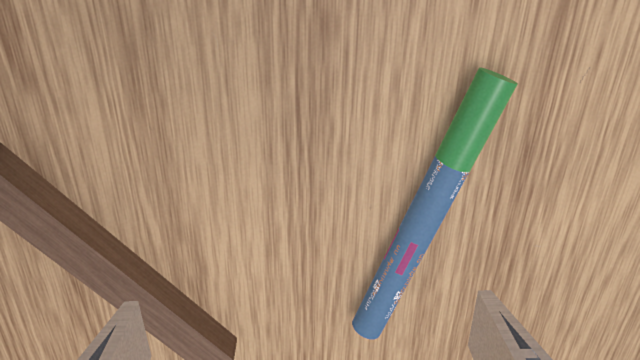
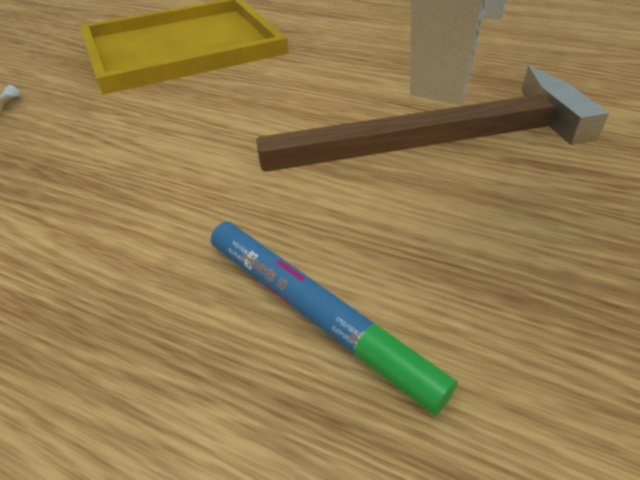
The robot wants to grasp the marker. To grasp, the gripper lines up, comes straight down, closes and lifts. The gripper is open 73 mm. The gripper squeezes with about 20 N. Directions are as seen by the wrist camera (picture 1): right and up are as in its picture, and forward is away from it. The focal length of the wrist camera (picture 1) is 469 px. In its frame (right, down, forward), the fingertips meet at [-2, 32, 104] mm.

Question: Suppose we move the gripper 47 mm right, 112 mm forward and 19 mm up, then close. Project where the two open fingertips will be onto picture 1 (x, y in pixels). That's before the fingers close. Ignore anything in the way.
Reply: [338, 210] and [496, 206]

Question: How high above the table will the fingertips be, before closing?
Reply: 5 mm

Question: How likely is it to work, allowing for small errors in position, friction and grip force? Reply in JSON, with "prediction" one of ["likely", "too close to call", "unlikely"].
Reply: {"prediction": "likely"}

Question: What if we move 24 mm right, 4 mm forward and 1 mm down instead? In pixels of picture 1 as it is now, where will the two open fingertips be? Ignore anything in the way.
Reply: [255, 329] and [569, 319]

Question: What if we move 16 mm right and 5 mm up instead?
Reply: [215, 306] and [542, 296]

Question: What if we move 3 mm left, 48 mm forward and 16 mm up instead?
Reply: [192, 232] and [417, 226]

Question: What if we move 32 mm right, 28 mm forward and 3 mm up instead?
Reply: [296, 288] and [552, 280]

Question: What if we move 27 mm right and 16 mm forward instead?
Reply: [273, 309] and [556, 300]

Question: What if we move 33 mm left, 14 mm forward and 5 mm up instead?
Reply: [35, 290] and [326, 282]

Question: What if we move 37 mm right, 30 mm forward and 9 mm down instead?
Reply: [315, 328] and [567, 320]
